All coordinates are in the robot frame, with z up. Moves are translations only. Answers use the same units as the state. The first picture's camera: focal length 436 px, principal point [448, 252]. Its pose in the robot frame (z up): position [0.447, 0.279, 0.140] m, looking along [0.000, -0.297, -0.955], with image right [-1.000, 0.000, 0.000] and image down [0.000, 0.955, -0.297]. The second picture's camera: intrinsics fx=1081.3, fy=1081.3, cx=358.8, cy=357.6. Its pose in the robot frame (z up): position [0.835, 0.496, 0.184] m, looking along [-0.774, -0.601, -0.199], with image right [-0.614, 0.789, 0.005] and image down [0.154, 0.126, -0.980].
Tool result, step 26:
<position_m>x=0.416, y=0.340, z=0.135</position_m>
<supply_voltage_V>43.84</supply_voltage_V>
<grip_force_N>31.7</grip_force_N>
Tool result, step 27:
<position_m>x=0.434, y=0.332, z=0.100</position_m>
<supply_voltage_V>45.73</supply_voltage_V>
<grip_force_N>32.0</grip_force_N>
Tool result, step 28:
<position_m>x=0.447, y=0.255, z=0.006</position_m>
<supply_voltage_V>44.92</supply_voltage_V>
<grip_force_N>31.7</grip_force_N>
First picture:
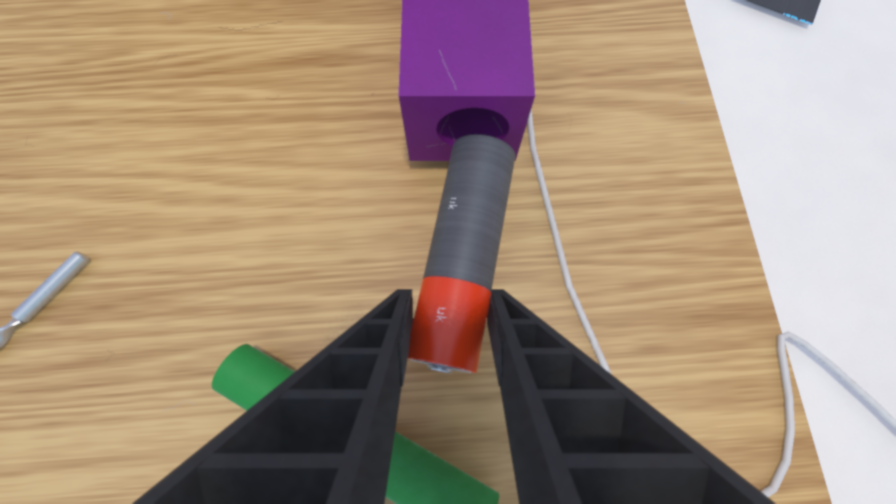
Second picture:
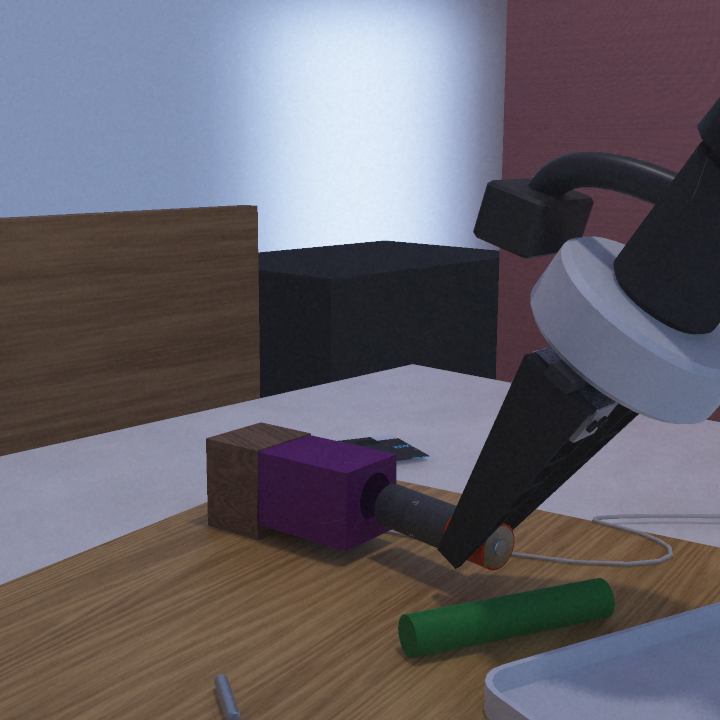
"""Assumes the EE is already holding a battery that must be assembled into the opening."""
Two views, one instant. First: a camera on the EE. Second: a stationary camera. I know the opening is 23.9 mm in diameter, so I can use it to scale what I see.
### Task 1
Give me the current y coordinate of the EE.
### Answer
0.255 m
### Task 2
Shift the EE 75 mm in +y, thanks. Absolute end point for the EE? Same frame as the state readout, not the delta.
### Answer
x=0.447, y=0.330, z=0.006
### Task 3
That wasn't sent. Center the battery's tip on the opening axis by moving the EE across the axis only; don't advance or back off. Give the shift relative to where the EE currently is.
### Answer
x=0.004, y=0.000, z=0.004
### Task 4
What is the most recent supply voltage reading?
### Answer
44.92 V
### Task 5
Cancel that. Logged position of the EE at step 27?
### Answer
x=0.434, y=0.332, z=0.100
